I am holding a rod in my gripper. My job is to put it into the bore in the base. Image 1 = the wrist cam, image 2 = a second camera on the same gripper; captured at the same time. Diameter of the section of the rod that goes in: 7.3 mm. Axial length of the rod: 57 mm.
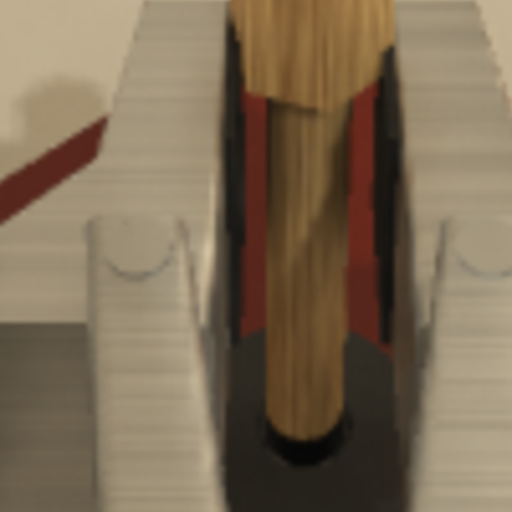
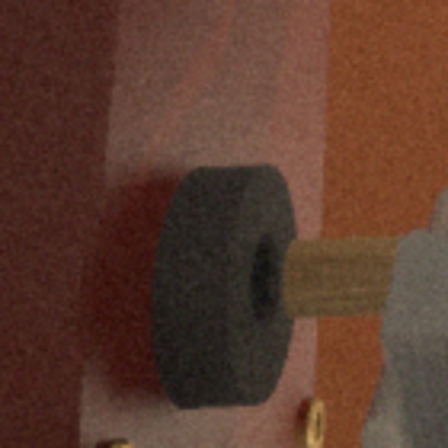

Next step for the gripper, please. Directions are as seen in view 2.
It's lined up and straight, so push it straight in.

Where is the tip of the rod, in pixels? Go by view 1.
(303,403)

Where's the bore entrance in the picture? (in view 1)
(304,422)

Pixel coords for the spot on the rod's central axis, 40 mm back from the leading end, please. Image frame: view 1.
(309,81)

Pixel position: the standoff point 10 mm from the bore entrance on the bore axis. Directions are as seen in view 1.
(305,350)

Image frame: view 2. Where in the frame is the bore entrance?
(265,281)

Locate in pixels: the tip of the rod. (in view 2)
(293,279)

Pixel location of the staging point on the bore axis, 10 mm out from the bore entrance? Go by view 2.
(366,276)

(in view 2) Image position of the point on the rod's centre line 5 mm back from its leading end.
(343,276)

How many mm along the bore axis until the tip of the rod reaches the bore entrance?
2.8 mm

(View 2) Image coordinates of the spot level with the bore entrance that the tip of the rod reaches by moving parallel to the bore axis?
(265,280)

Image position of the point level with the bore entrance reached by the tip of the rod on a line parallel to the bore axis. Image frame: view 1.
(303,422)
